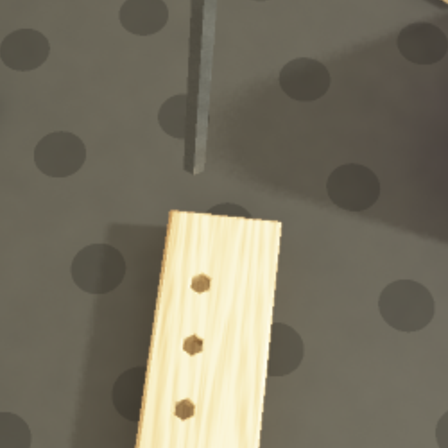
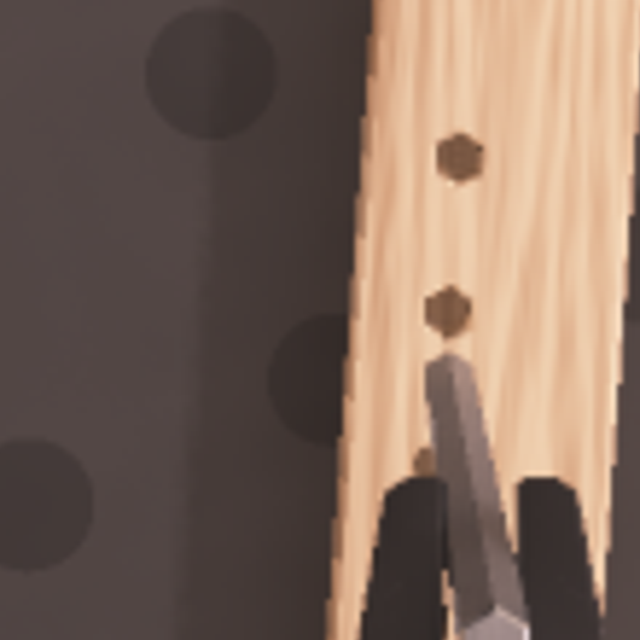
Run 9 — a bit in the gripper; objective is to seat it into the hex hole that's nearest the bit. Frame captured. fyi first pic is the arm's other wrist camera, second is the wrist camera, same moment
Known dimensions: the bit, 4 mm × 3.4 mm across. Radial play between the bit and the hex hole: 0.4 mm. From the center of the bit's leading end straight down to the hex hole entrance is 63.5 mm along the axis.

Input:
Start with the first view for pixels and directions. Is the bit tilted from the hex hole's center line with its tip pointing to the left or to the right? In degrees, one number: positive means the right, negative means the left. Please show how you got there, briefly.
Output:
Tip at (194, 165)
30 mm back along its center line: (200, 56)
If it were straight, that would be at (192, 68)
The difference has a component of 8.5 px to the right
At about 6.96 px/mm, that's 8.5 / 6.96 = 1.2 mm
Its back end leans asin(1.2 / 30) = 2° that way, so its tip points to the left
=> -2
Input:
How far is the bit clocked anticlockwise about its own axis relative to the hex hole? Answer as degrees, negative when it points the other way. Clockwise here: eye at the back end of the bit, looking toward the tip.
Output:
4
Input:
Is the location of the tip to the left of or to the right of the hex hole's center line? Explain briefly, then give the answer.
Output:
Tip at (194, 165), hex hole at (200, 283)
Gap along the axis ≈ 63.5 mm
Pushed straight in, it lands at (196, 301)
Its miss has a component of 3.9 px to the left
Scale that way ≈ 4.6 px/mm
Offset = 3.9 / 4.6 = 0.8 mm
=> Left
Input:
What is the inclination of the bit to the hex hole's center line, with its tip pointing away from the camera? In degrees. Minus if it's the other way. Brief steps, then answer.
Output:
If it were straight, the bit would be seen about 28° from end-on
It's seen about 31° from end-on
Its back end leans 31 - 28 = 3° further from the camera, so its tip points nearer to the camera
=> -3
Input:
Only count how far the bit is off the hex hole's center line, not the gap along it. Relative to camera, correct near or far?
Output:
Far
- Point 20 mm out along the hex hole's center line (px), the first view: (199, 246)
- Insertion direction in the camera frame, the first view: [0.02, 0.41, 0.91]
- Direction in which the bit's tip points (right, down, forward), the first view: [-0.02, 0.47, 0.88]
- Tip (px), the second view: (448, 377)
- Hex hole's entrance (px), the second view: (458, 158)
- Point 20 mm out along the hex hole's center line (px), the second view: (457, 200)
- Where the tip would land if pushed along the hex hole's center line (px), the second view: (452, 206)
